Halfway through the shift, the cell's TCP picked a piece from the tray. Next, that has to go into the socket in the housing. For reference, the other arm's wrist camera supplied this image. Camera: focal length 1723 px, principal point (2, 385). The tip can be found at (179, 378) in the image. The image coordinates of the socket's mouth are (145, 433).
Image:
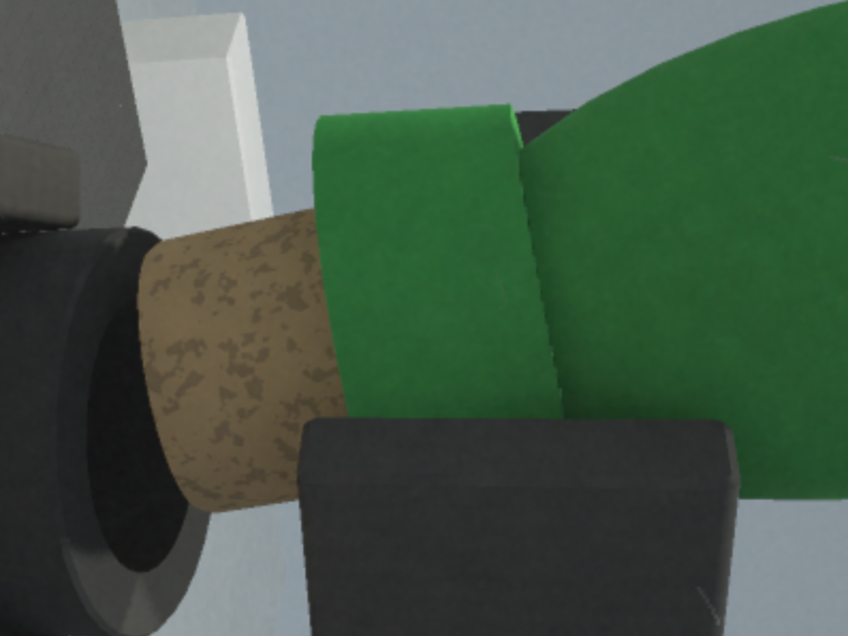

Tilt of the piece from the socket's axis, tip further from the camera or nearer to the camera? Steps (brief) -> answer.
If it were straight, the piece would be seen about 68° from end-on
It's seen about 76° from end-on
Its rear end leans 76 - 68 = 8° further from the camera, so its tip points nearer to the camera
Answer: nearer
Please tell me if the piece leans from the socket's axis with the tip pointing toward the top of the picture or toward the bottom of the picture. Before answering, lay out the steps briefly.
Tip at (179, 378)
30 mm back along its center line: (607, 298)
If it were straight, that would be at (609, 376)
The difference has a component of 80.0 px toward the top of the picture
At about 15.09 px/mm, that's 80.0 / 15.09 = 5.3 mm
Its rear end leans asin(5.3 / 30) = 10° that way, so its tip points toward the bottom of the picture
Answer: down
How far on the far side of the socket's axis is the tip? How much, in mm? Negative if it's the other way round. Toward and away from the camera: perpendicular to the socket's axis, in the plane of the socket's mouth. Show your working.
Tip at (179, 378), socket at (145, 433)
Gap along the axis ≈ 4.2 mm
Pushed straight in, it lands at (126, 378)
Its miss has a component of 18.8 px nearer to the camera
Scale that way ≈ 5.35 px/mm
Offset = 18.8 / 5.35 = 3.5 mm
Answer: -3.5
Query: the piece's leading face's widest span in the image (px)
264
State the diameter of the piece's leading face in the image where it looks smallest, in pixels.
63
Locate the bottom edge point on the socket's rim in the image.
(145, 572)
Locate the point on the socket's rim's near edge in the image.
(86, 435)
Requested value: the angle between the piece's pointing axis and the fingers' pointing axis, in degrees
100
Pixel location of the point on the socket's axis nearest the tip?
(197, 434)
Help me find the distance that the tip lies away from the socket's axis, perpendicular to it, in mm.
5.4
